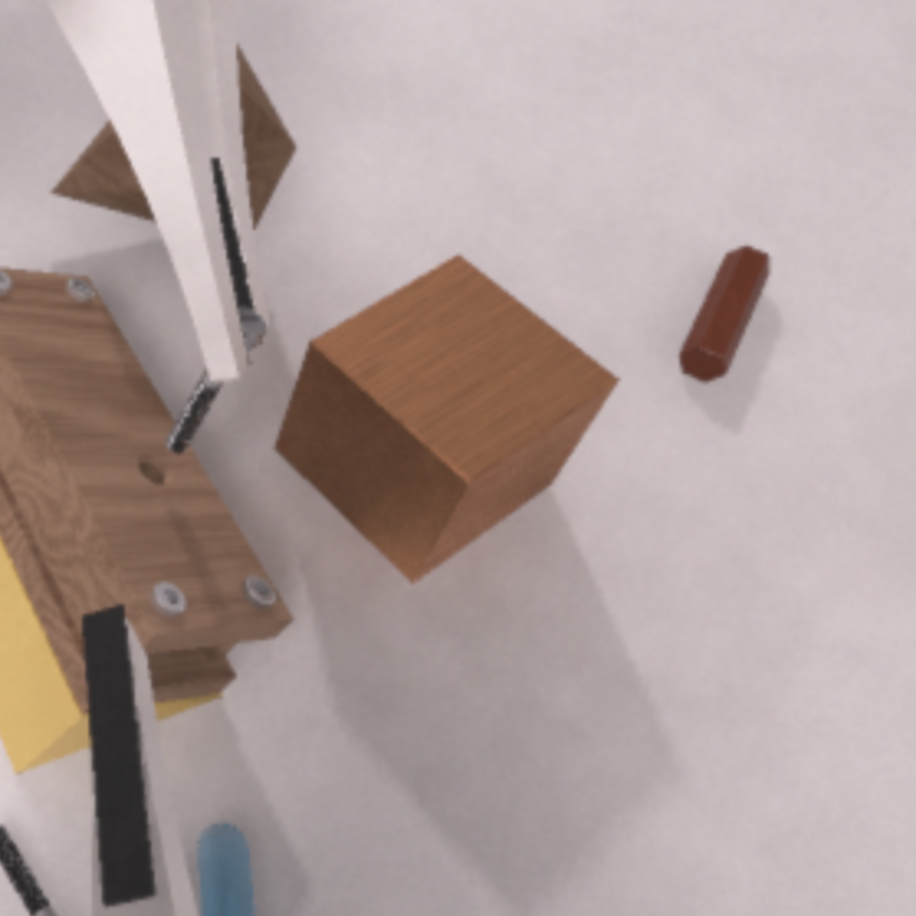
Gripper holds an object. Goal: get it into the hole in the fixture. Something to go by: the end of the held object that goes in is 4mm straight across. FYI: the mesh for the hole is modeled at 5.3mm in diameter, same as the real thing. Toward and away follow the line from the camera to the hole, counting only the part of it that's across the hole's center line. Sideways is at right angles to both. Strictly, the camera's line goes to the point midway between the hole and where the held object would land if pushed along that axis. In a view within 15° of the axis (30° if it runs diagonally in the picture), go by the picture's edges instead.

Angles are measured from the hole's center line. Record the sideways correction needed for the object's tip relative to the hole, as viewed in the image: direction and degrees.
Left, 8°
